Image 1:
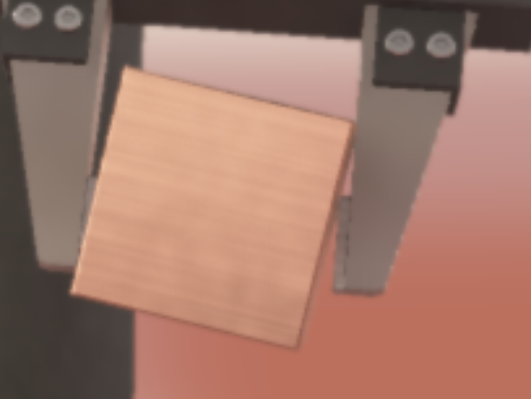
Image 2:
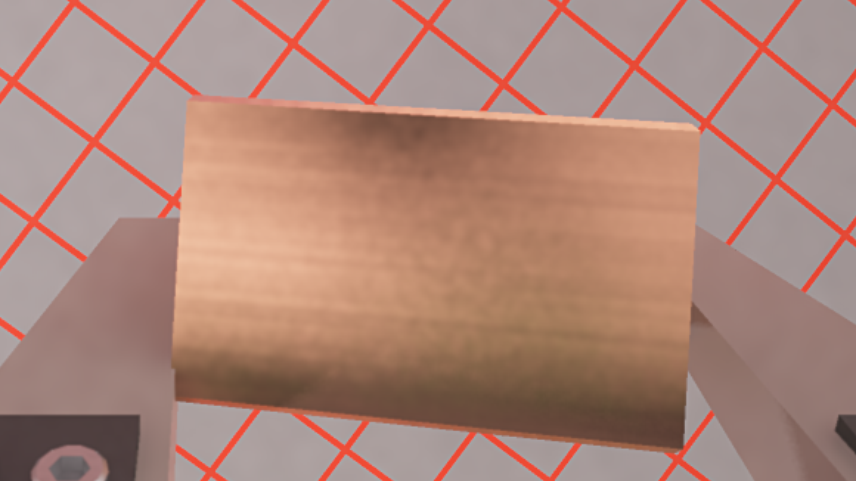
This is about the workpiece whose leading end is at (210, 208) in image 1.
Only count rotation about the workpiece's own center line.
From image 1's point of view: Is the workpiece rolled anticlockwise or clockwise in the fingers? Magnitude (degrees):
Clockwise, 9°
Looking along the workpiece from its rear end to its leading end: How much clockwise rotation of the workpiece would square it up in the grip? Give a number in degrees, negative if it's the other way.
9
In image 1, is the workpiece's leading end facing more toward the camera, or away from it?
Toward
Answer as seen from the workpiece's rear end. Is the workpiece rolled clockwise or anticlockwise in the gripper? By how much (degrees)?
Anticlockwise, 9°
